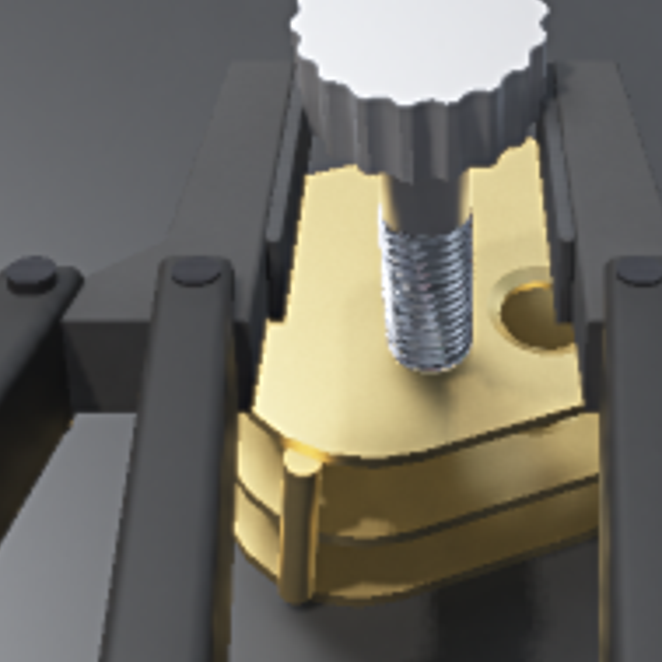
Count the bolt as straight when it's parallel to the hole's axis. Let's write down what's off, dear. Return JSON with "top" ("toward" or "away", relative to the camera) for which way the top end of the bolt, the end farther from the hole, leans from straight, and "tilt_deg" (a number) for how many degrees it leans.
{"top": "toward", "tilt_deg": 2.9}
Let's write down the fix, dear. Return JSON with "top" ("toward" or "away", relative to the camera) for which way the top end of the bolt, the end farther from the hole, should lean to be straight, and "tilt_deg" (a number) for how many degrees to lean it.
{"top": "away", "tilt_deg": 2.9}
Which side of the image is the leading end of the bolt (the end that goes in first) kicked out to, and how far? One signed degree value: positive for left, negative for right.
-5.6°
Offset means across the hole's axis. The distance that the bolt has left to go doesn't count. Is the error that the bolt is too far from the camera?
No
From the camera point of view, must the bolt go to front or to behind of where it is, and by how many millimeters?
To behind, 10.4 mm
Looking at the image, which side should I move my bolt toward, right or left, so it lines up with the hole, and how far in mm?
Right, 15.0 mm
